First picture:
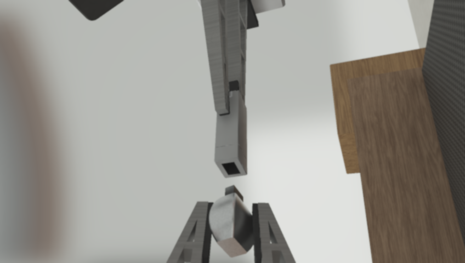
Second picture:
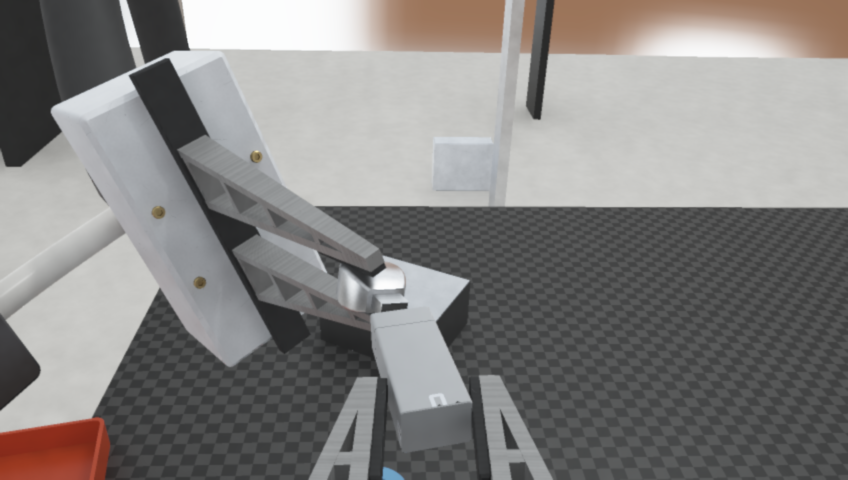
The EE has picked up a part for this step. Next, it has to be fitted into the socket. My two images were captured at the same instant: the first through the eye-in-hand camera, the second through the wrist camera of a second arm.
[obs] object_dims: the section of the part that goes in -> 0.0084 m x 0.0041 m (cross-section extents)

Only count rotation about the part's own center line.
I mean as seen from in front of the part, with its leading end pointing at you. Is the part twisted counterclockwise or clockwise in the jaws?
Clockwise
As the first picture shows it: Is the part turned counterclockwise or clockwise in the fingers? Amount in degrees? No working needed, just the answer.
Counterclockwise, 30°
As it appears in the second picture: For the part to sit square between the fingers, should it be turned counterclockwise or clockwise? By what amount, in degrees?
Counterclockwise, 30°
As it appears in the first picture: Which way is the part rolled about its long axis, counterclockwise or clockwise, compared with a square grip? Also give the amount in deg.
Counterclockwise, 30°
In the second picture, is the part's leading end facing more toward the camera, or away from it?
Toward
